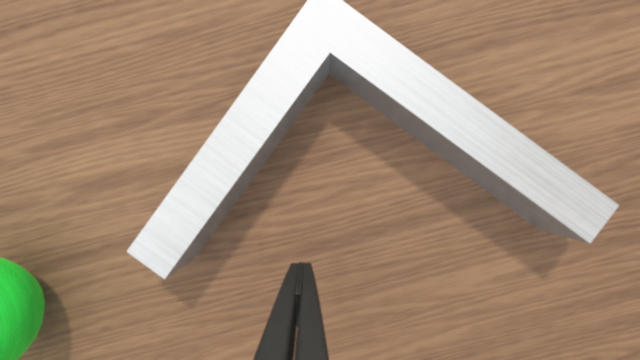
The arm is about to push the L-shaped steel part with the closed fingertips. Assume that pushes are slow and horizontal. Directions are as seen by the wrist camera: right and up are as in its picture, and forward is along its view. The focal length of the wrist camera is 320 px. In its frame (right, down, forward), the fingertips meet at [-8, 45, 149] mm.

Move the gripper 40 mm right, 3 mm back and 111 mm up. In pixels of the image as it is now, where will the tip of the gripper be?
[389, 35]

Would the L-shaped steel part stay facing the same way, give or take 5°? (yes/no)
yes

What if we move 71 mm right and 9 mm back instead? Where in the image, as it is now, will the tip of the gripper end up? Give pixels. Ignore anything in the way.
[462, 283]

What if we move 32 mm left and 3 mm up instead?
[232, 271]

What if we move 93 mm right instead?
[502, 277]
